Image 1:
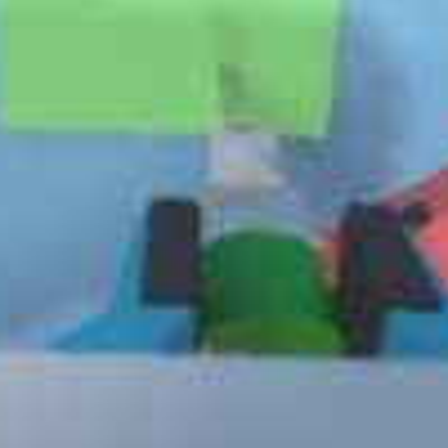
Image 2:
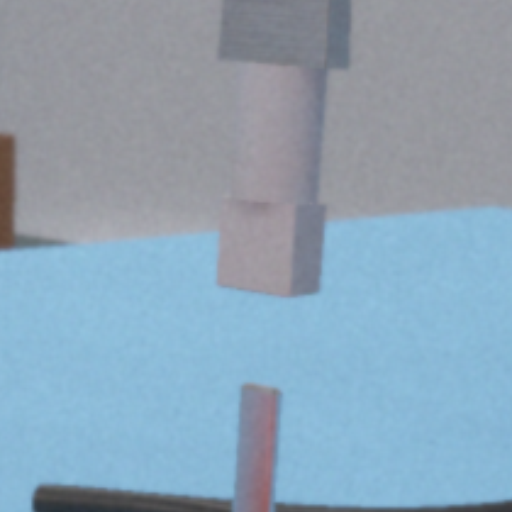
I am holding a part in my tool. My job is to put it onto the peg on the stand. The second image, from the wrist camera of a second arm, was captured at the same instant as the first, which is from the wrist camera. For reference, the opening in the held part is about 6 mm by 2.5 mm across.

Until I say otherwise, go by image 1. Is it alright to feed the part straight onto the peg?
Yes. It's lined up and straight, so push it straight on.
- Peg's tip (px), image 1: [239, 132]
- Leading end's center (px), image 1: [242, 151]
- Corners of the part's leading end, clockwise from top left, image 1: [211, 130], [275, 131], [272, 172], [209, 170]
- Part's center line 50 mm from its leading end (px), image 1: [262, 274]
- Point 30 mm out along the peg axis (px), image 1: [248, 188]
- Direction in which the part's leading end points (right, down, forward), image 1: [0.00, -0.46, 0.89]
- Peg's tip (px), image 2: [261, 385]
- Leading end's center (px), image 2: [267, 290]
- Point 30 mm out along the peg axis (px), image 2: [279, 121]
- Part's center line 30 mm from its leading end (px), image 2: [286, 15]
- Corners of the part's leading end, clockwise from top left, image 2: [214, 286], [248, 281], [321, 293], [288, 298]
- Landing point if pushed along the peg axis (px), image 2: [261, 385]
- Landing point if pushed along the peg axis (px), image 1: [239, 132]
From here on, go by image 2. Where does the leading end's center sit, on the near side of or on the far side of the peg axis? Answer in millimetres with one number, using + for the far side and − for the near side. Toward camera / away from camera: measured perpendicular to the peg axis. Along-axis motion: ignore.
0.0
